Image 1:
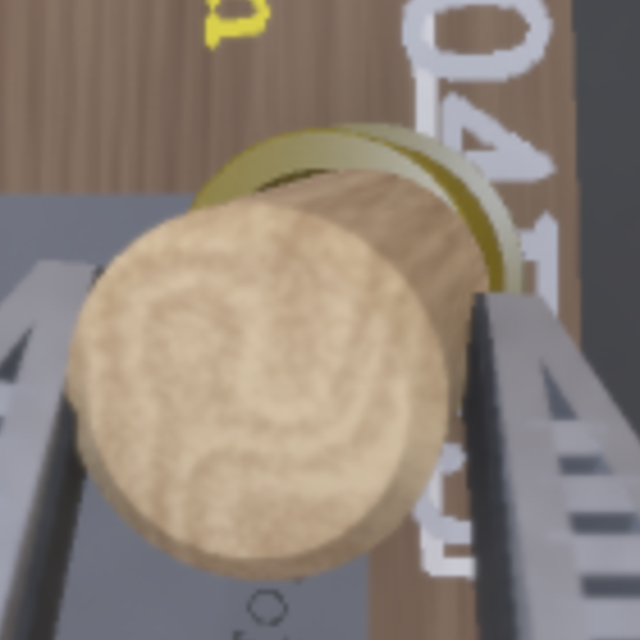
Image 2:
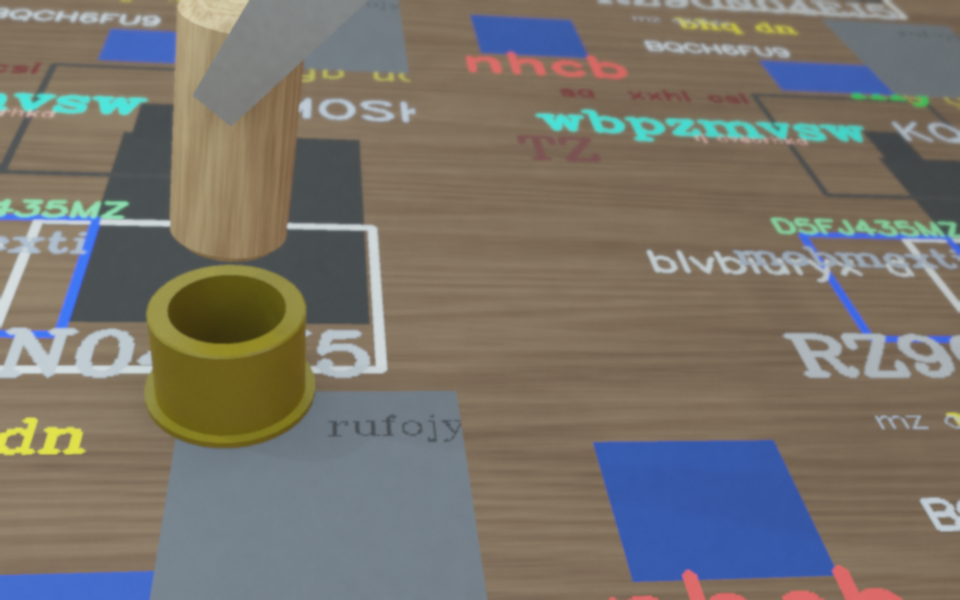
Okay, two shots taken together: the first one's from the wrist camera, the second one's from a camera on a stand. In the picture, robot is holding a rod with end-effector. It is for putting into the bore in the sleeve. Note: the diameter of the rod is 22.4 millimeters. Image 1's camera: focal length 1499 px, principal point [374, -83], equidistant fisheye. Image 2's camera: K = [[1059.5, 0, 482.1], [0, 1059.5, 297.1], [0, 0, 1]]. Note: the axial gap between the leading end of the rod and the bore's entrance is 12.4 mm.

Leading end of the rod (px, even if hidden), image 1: [362, 295]
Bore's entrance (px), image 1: [320, 288]
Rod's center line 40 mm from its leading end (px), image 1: [270, 380]
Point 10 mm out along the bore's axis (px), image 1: [294, 292]
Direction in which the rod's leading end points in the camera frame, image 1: [0.13, 0.12, 0.98]
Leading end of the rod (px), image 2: [228, 237]
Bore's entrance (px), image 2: [227, 308]
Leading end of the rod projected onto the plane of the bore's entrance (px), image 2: [230, 288]
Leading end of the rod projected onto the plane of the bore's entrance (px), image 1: [389, 290]

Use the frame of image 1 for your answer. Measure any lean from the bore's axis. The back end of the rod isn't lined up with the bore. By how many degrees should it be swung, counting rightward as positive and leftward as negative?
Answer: -4°

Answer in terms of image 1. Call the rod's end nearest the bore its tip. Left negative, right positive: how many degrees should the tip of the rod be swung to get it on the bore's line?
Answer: 4°

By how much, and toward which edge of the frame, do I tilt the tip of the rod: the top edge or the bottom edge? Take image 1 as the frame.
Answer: 5° toward the bottom edge

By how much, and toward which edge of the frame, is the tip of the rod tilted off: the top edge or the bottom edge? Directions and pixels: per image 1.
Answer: 5° toward the top edge
